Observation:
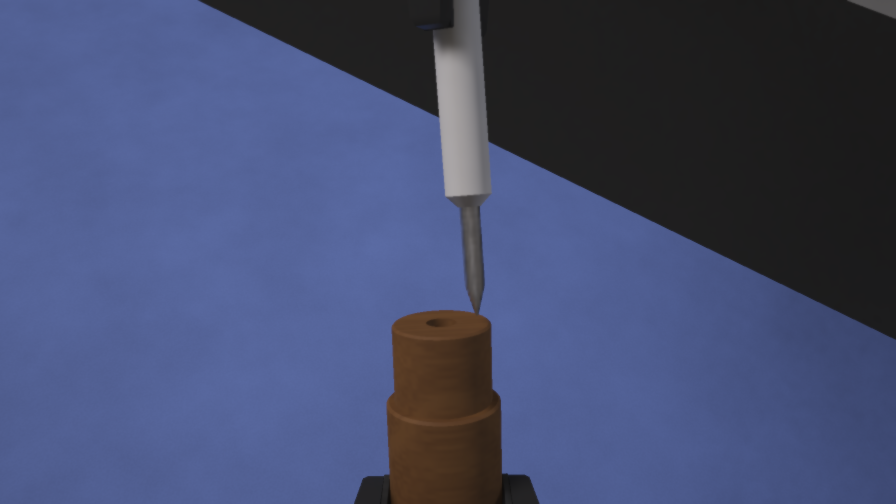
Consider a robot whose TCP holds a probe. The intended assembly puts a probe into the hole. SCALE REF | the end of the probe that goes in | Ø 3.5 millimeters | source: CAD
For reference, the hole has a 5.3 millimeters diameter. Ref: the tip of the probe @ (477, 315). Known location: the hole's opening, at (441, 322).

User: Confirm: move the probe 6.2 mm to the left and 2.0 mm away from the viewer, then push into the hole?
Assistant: Not yet. Swing the probe's rear end 3 deg to the right and 4 deg toward the viewer, pivoting on its tip. Then make that move, and slide it straight in.

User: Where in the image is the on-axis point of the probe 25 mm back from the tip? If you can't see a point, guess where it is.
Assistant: (466, 167)

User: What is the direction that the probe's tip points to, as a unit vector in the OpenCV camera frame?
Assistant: [0.07, 0.99, 0.10]

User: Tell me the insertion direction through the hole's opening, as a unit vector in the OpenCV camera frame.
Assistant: [0.03, 0.99, 0.17]

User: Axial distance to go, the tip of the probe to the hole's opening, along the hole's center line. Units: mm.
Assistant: 1.8 mm

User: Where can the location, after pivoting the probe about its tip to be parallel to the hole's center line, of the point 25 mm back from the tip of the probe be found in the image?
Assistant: (474, 166)
